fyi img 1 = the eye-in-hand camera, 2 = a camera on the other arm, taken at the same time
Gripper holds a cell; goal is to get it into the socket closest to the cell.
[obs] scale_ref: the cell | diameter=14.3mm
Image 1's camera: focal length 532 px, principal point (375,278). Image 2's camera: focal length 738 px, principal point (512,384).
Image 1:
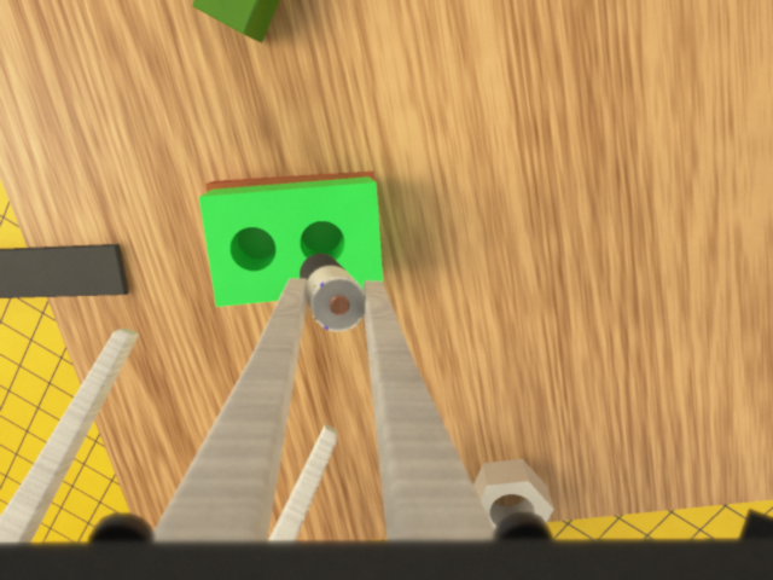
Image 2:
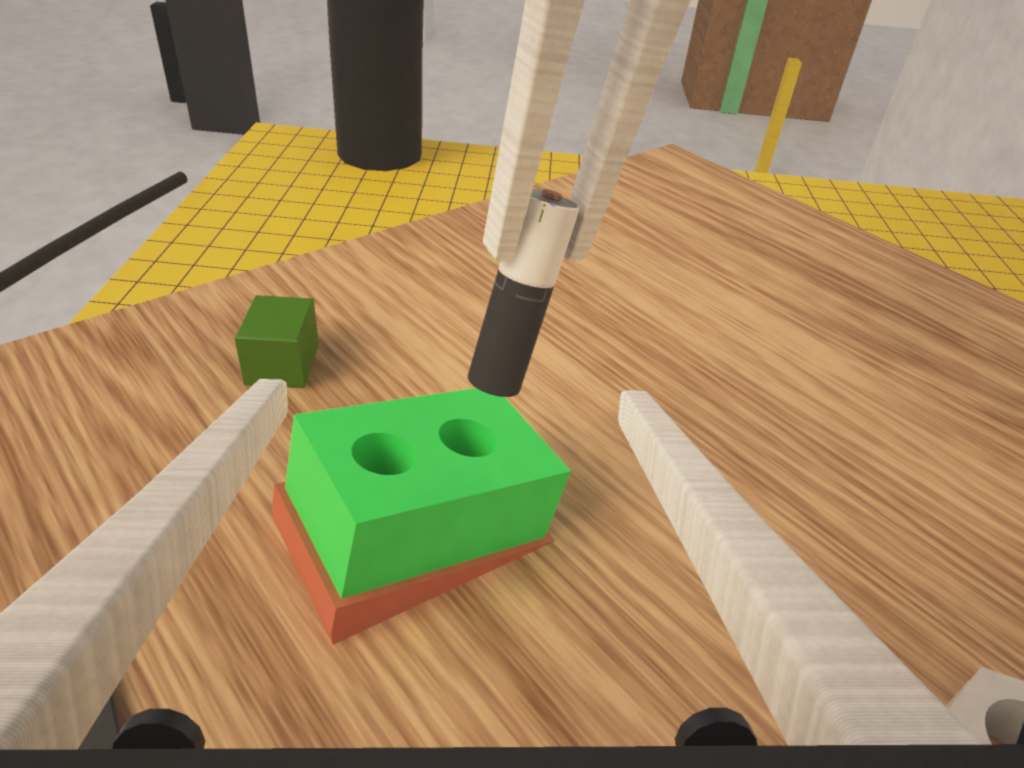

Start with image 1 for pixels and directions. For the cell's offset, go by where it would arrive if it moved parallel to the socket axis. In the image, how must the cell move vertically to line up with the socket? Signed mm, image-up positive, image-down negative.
+6.1 mm

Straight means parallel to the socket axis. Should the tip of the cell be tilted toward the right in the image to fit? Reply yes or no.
yes

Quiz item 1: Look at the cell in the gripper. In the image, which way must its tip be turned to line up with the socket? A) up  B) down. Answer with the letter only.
A

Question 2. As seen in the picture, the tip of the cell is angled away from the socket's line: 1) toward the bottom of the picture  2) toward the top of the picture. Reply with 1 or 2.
1

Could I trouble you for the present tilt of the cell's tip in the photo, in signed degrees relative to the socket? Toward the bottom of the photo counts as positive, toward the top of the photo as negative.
+6°

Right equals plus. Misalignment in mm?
-1.3 mm

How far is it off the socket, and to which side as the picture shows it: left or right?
1.3 mm to the left

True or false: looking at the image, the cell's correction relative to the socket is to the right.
True
